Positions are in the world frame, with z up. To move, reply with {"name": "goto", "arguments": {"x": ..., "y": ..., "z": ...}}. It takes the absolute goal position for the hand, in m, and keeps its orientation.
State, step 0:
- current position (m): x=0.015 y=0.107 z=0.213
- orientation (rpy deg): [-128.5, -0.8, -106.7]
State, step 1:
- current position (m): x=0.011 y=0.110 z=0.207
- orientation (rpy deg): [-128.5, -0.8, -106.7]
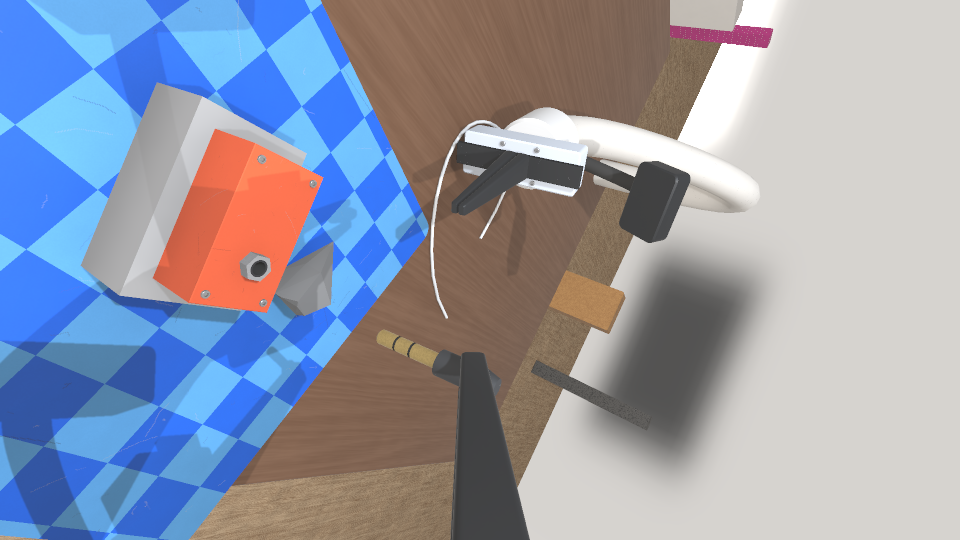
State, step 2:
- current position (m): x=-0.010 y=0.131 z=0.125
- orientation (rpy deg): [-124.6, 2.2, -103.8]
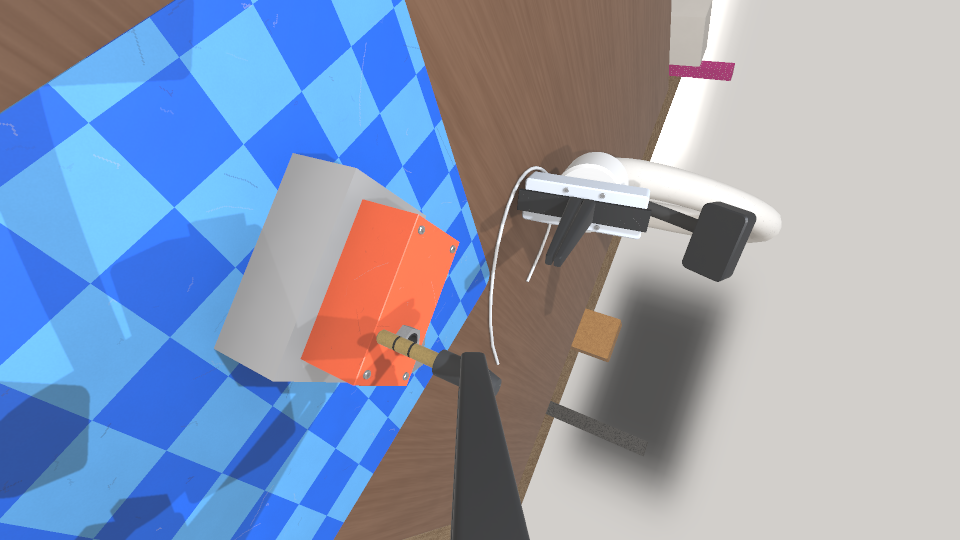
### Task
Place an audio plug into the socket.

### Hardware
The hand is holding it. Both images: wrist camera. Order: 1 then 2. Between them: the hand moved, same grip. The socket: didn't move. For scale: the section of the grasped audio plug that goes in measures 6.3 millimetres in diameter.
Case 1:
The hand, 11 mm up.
{"name": "goto", "arguments": {"x": -0.010, "y": 0.131, "z": 0.136}}
